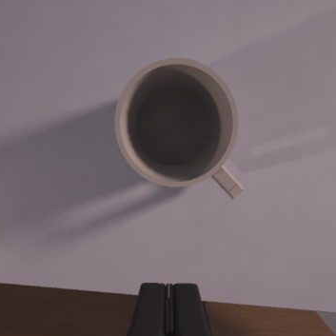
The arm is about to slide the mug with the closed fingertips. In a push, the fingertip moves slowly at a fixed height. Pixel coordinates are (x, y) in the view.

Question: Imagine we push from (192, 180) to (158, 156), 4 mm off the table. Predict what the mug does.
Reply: It slides, and turns clockwise by about 25° (seen from above).
